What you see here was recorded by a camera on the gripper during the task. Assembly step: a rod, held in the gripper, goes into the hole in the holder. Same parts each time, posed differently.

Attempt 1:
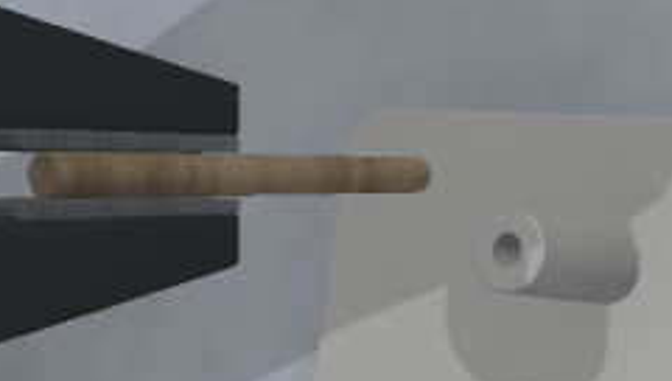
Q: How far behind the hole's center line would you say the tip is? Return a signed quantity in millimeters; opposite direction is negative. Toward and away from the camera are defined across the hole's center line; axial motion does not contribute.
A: 4.8
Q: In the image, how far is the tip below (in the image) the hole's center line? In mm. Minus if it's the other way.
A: -8.5
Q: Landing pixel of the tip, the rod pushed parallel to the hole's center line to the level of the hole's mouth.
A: [491, 190]
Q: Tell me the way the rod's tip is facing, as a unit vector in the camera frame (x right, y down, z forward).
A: [0.64, 0.00, 0.77]

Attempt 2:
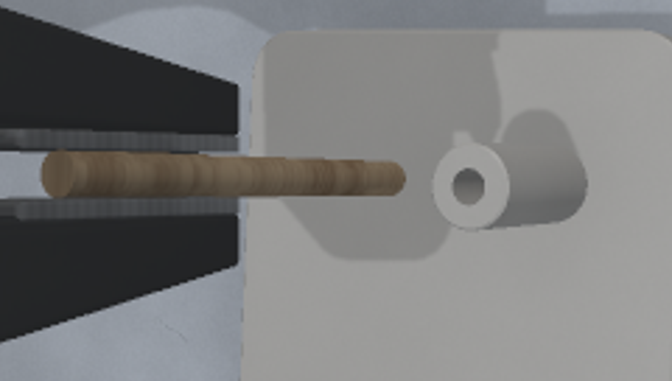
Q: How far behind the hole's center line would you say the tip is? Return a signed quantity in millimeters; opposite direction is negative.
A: 8.7
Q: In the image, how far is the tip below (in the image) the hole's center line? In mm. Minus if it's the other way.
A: -1.5
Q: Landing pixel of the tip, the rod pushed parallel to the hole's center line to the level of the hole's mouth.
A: [416, 178]
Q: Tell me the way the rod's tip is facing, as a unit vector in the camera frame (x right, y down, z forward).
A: [0.55, 0.01, 0.83]

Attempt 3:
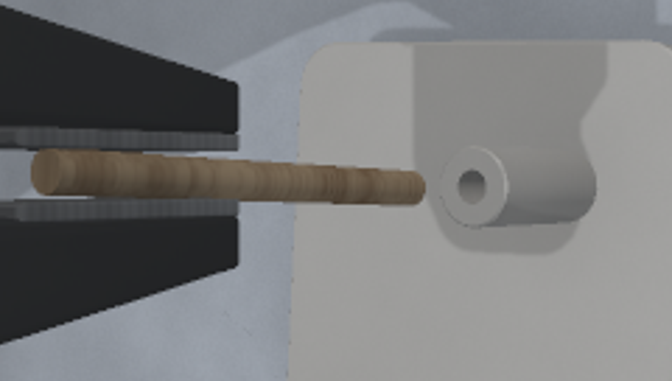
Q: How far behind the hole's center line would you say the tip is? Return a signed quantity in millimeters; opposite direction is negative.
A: -3.6
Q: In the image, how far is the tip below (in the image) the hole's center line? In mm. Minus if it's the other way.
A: 0.1
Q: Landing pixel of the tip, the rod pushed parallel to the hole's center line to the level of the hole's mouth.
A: [490, 187]
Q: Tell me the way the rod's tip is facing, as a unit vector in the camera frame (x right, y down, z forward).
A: [0.62, 0.04, 0.78]

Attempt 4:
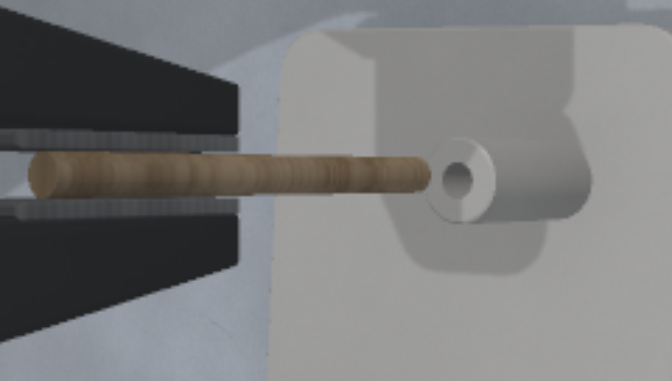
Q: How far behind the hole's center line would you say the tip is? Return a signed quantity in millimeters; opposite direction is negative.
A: 1.5
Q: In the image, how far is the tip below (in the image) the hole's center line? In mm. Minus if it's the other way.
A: -0.8
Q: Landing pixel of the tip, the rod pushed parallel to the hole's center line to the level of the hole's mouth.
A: [448, 174]
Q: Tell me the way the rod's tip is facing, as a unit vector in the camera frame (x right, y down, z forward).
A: [0.64, 0.00, 0.77]

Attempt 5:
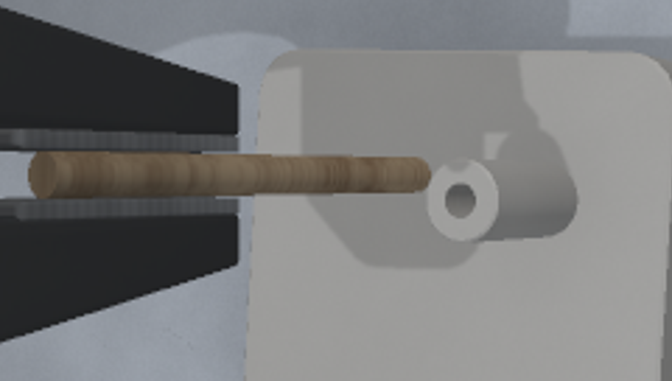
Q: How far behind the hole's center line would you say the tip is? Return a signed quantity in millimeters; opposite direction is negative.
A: -0.9
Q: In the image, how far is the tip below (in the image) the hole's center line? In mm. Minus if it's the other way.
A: -3.8
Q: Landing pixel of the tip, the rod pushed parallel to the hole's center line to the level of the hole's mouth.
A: [465, 175]
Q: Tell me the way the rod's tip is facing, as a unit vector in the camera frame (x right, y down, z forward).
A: [0.64, 0.00, 0.77]

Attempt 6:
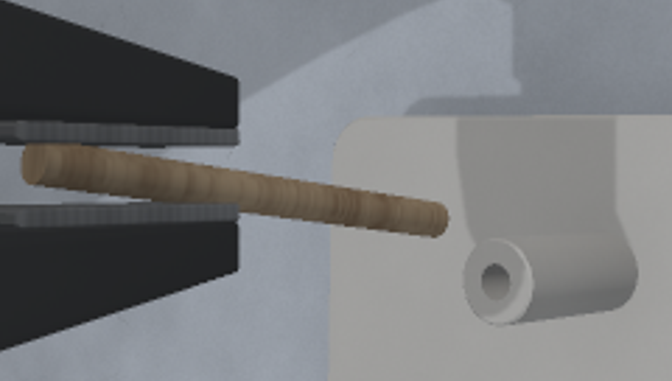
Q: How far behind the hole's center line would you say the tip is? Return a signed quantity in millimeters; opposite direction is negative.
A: 0.7
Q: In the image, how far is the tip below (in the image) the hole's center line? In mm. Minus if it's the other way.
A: -9.5
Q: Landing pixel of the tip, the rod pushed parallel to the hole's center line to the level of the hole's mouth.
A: [486, 217]
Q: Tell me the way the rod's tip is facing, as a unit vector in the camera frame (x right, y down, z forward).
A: [0.70, 0.12, 0.71]

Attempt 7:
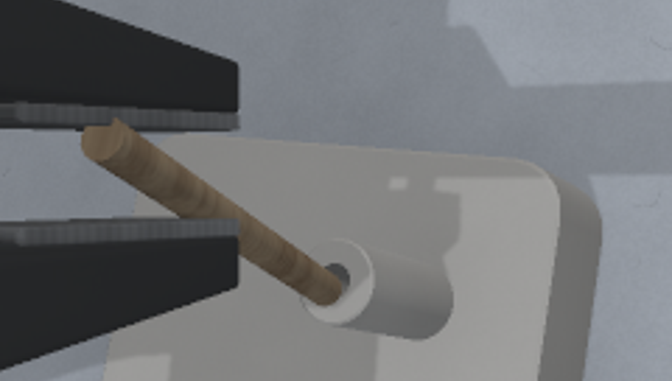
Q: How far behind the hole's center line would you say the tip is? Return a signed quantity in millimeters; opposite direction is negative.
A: 0.7
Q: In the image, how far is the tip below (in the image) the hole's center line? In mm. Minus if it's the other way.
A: 1.5
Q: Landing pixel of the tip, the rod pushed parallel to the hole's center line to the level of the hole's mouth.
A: [327, 290]
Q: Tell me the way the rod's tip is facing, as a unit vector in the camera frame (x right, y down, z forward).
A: [0.33, 0.32, 0.89]
